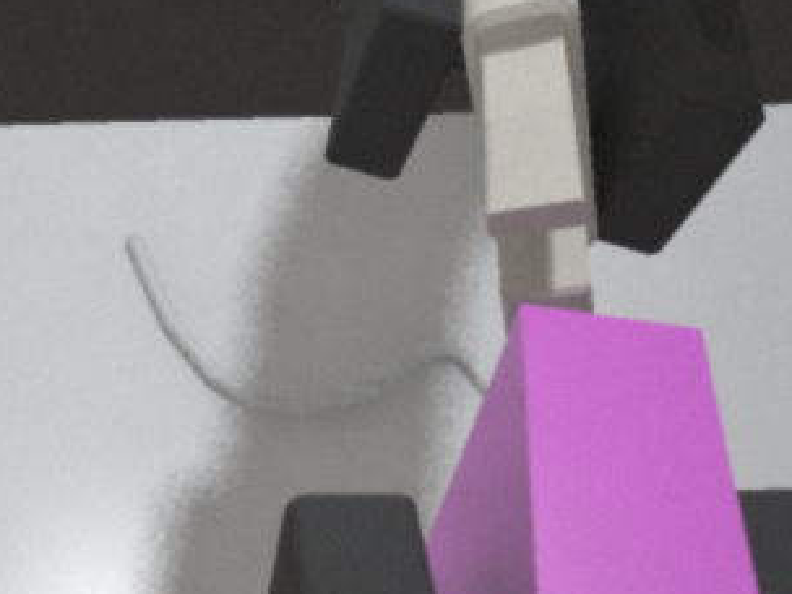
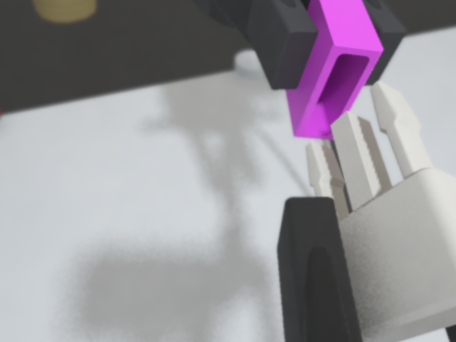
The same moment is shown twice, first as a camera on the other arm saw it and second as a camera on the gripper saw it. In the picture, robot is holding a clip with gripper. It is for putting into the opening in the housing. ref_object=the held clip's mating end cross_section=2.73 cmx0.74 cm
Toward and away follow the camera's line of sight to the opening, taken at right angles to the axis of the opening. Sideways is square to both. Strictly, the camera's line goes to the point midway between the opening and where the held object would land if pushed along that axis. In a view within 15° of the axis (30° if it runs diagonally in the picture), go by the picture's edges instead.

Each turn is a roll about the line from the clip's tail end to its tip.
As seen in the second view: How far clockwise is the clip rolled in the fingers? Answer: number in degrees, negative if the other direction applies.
+31
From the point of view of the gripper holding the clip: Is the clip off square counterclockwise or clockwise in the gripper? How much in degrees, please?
clockwise, 31°
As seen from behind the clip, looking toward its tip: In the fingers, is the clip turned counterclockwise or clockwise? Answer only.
clockwise
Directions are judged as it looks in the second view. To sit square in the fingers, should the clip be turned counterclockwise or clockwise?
counterclockwise
